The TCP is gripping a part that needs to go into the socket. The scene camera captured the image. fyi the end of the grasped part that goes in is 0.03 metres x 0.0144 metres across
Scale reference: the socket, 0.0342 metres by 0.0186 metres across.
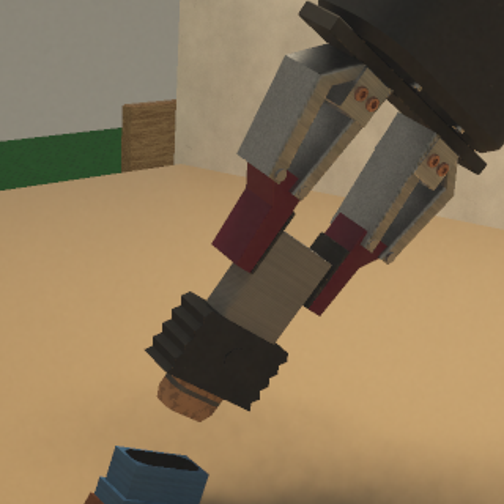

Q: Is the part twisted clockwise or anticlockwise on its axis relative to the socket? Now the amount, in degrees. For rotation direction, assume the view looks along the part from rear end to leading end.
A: Anticlockwise, 10°
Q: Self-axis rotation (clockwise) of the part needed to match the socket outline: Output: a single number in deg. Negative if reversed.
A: +10
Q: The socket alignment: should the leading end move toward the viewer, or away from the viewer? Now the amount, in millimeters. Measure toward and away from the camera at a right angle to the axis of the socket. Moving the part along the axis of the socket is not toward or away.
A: Unclear from this view: probably between 12.0 mm toward and 1.0 mm toward. I'd look again from closer, or from another side.
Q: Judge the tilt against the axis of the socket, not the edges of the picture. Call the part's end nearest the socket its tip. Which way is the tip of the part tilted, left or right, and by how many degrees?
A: Left, 17 degrees
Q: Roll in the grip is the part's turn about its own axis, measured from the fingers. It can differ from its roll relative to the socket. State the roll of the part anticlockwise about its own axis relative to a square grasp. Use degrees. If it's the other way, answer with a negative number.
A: 0
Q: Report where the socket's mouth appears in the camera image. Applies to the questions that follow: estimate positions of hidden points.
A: [162, 460]
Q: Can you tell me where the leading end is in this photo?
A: [179, 409]
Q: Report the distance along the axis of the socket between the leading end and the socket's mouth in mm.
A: 22.4 mm
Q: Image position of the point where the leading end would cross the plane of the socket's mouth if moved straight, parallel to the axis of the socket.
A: [163, 456]
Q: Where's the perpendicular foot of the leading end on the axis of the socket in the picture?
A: [177, 412]
